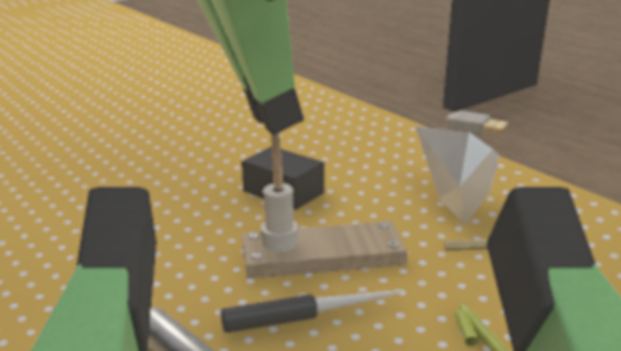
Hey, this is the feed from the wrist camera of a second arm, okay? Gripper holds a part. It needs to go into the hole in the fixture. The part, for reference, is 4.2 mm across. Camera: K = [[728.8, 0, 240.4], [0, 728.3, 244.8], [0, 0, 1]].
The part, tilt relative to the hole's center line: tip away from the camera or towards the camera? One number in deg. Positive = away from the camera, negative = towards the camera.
-4
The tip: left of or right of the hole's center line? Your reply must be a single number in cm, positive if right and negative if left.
+0.04
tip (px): (278, 188)
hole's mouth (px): (277, 189)
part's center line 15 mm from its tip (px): (276, 157)
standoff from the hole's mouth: 0.03 cm
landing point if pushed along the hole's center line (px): (278, 188)
